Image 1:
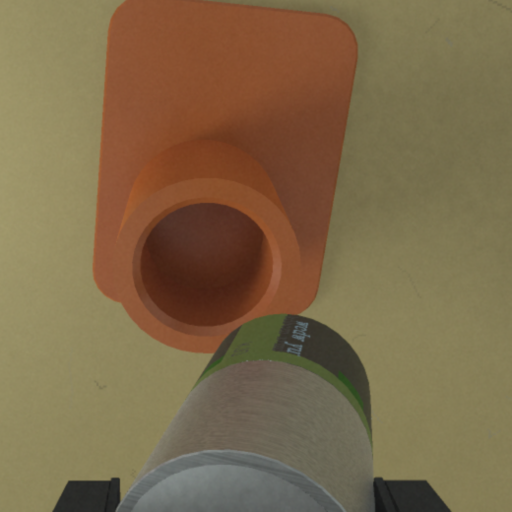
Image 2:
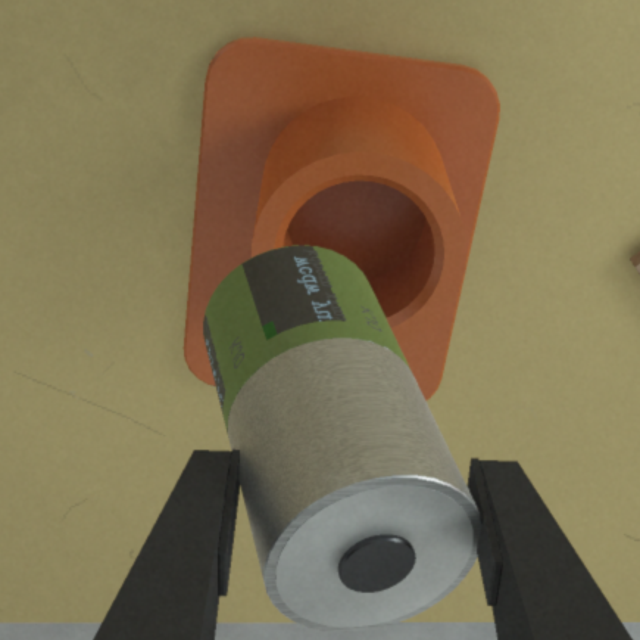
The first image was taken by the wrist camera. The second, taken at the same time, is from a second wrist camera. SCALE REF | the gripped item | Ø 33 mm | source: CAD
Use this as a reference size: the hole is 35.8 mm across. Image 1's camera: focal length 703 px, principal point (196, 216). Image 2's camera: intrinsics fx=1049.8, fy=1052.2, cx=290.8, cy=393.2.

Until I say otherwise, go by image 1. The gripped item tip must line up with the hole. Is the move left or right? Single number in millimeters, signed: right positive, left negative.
-13.5
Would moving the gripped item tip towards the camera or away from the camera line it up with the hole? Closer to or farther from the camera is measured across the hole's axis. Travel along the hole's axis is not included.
Towards
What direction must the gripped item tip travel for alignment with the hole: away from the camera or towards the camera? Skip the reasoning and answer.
Towards
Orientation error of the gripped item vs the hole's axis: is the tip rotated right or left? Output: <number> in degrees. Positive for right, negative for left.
12
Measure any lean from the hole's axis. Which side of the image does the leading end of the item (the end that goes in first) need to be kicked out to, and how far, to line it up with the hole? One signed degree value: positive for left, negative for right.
12°
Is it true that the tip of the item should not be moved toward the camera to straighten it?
No
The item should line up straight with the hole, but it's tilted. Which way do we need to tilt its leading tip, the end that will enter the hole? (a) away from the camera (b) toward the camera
b
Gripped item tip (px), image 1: (286, 392)
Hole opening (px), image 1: (206, 269)
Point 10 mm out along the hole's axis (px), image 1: (207, 283)
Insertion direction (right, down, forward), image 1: [-0.01, -0.30, 0.95]
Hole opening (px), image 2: (358, 258)
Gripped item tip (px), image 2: (289, 319)
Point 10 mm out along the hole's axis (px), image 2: (359, 275)
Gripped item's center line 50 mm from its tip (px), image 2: (356, 507)
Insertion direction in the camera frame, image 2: [0.03, -0.49, 0.87]
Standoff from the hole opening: 49.3 mm
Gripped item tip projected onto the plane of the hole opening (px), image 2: (295, 227)
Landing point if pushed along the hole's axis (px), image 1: (262, 293)
